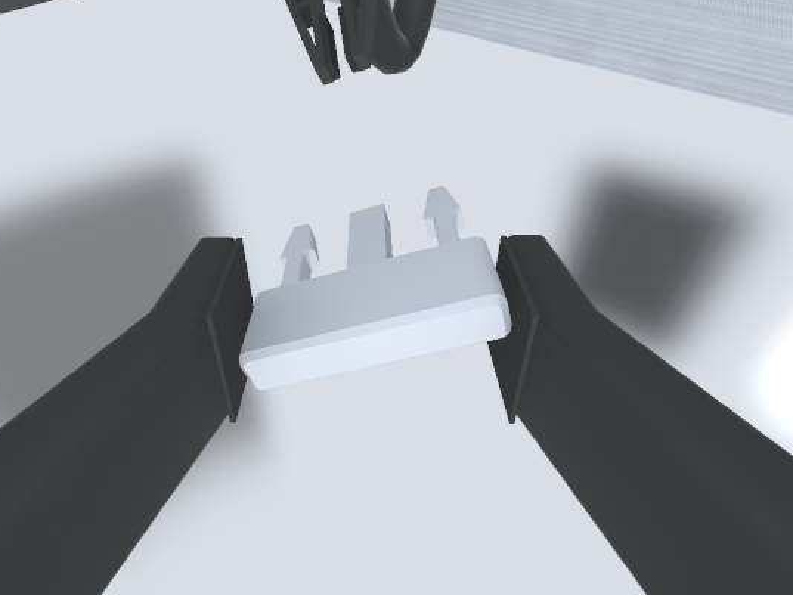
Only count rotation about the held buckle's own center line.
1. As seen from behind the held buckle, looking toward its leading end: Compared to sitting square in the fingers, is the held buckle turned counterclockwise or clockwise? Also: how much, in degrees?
16.7° counterclockwise
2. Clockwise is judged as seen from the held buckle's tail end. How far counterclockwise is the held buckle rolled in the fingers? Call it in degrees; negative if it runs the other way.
+16.7
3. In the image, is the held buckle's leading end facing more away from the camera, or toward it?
away
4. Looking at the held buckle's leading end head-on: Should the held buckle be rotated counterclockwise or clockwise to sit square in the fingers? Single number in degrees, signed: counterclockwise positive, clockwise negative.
+16.7
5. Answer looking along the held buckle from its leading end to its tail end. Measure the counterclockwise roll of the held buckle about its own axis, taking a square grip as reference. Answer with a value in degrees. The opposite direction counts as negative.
-16.7
